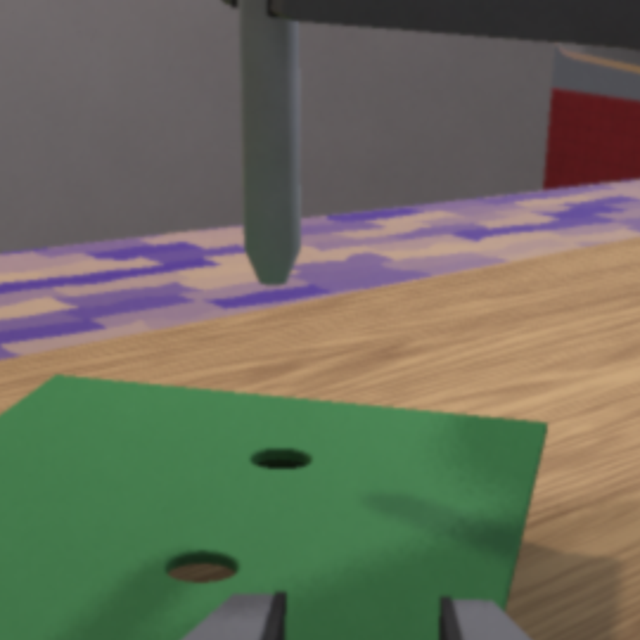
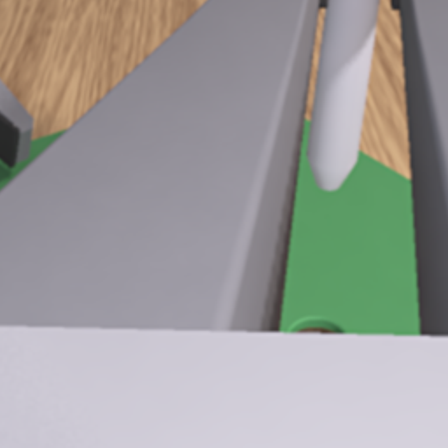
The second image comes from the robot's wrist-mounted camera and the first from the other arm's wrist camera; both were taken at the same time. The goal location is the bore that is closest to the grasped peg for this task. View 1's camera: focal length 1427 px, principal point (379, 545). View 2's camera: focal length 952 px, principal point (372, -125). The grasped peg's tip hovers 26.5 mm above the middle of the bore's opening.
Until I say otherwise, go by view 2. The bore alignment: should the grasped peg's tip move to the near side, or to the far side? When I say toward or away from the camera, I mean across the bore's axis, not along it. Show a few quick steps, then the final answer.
View 2: tip at (328, 183), bore at (316, 336)
View 1: tip at (273, 282), bore at (280, 458)
Let g be the gap along the axis, d the offset away from view 2's camera, and s the offset to the right in view 2
s ≈ 0.0 mm
In view 2 it looks 21.7 mm out along the axis: 0.78 g + 0.63 d = 21.7
In view 1 it looks 24.6 mm out along the axis: 0.94 g - 0.18 d + 0.29 s = 24.6
Solving: g = 26.5 mm, d = 1.7 mm
Answer: Near side
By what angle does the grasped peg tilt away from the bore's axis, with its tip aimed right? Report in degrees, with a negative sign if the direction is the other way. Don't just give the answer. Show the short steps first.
Tip at (328, 183)
20 mm back along its center line: (344, 66)
If it were straight, that would be at (336, 65)
The difference has a component of 7.2 px right
At about 6.57 px/mm, that's 7.2 / 6.57 = 1.1 mm
Its upper end leans asin(1.1 / 20) = 3° that way, so its tip points left
Answer: -3
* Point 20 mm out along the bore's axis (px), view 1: (282, 326)
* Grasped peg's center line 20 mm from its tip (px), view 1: (270, 135)
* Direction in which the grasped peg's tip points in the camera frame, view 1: [-0.01, 0.93, 0.36]
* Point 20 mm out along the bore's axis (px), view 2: (325, 226)
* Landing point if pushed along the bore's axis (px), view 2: (317, 329)
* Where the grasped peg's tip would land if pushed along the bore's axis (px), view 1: (270, 460)
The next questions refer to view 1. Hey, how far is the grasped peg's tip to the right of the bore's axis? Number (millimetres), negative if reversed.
-1.5
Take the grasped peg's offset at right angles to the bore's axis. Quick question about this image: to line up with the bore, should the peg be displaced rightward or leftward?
It should be displaced rightward.
